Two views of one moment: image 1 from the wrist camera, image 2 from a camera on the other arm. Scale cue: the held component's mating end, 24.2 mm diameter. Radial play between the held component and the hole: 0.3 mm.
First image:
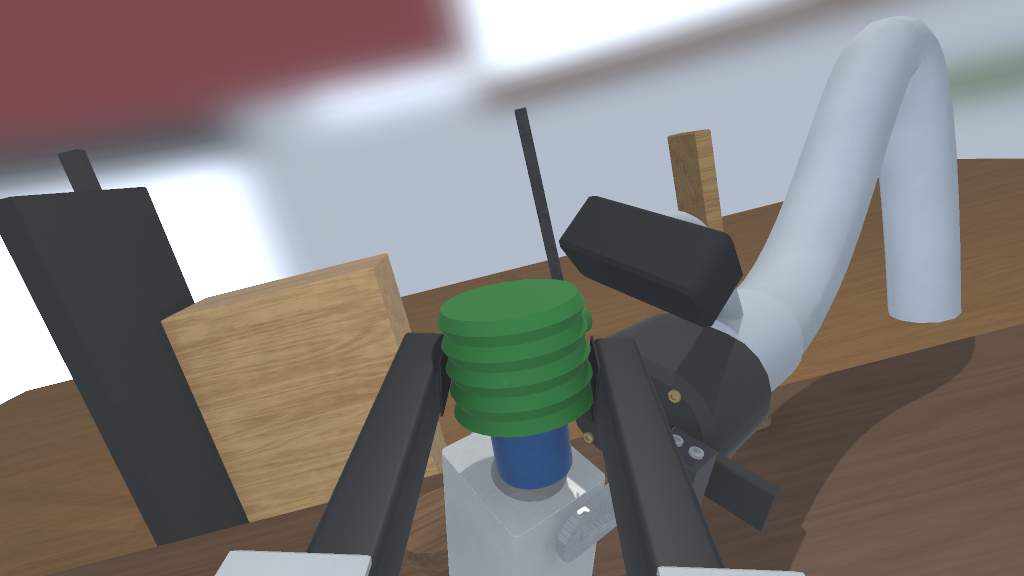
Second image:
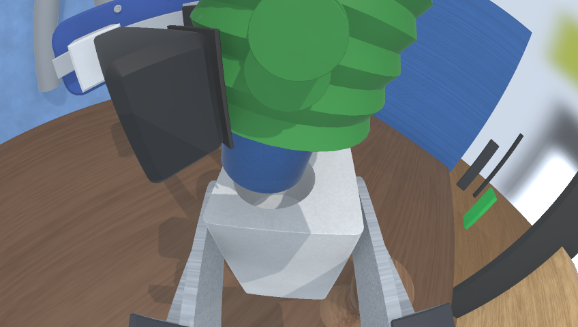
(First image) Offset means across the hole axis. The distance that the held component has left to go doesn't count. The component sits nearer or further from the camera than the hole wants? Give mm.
Nearer, 2.7 mm.

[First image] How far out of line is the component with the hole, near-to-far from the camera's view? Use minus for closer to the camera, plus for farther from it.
-2.7 mm

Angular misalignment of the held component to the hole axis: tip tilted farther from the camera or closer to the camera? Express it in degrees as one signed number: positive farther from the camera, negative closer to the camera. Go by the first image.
-11

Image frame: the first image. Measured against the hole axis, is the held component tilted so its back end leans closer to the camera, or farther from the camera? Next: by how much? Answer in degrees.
Farther, 11°

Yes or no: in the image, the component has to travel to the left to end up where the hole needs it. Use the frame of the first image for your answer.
Yes

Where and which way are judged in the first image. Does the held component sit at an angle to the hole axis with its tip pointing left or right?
Right

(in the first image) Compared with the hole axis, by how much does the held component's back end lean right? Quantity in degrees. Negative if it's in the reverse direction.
-10
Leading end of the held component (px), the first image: [534, 465]
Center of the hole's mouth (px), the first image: [528, 470]
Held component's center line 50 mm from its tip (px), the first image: [511, 316]
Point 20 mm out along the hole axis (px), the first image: [531, 422]
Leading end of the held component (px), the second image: [262, 162]
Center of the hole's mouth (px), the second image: [274, 175]
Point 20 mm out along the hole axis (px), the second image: [270, 118]
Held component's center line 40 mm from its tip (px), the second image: [302, 19]
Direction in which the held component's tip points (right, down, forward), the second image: [-0.26, 0.71, 0.66]
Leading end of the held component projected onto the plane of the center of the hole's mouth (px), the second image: [263, 174]
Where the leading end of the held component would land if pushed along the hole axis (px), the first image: [534, 477]
